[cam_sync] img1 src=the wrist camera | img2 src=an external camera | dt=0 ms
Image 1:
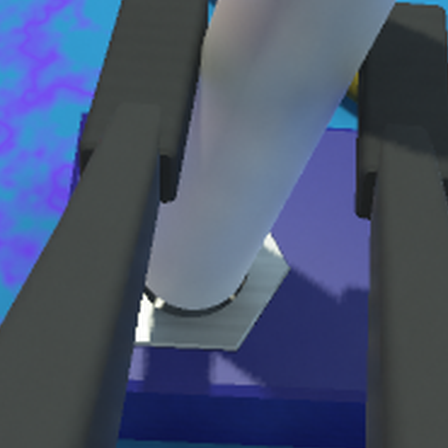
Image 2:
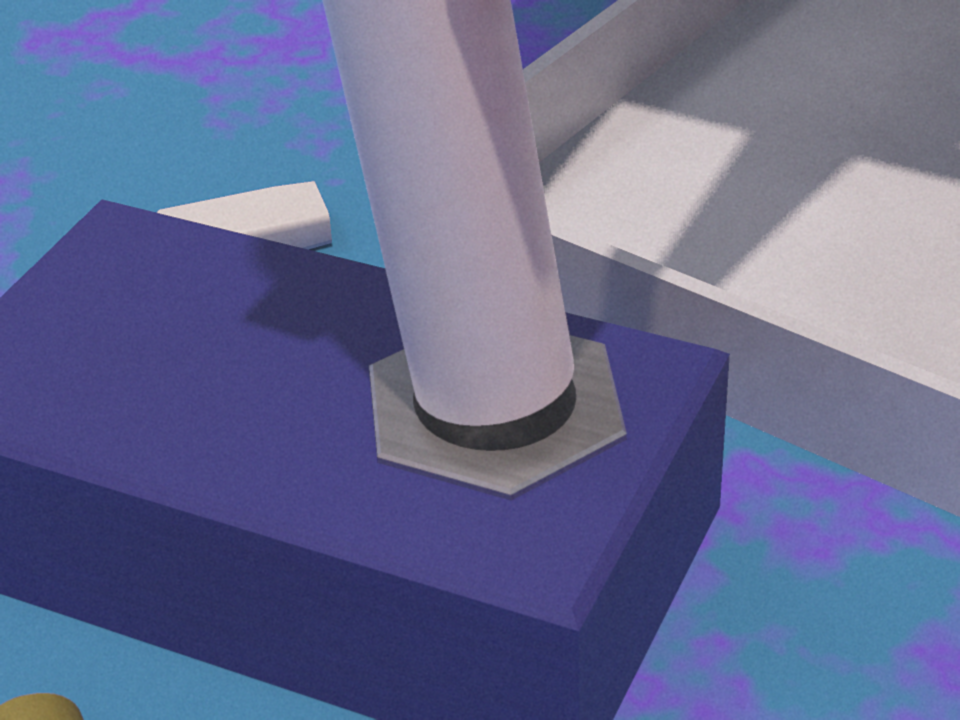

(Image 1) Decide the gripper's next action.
Swing the gripped pipe's back end 9 degrees to the left, pivoting on its leading end. Then guide it straight in.
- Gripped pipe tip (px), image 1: (192, 253)
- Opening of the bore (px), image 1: (191, 261)
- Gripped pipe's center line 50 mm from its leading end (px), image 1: (261, 95)
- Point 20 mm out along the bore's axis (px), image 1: (194, 204)
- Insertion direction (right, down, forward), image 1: [-0.09, 0.62, 0.78]
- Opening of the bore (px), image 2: (494, 396)
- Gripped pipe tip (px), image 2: (493, 375)
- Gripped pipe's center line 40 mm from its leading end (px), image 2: (426, 49)
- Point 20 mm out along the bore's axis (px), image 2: (489, 250)
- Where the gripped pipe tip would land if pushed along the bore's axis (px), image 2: (494, 396)
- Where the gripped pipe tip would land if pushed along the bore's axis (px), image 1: (191, 261)
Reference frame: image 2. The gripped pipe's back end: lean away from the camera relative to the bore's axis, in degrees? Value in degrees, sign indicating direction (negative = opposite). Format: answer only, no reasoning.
+5
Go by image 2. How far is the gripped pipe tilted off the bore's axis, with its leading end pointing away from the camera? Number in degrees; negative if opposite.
-5
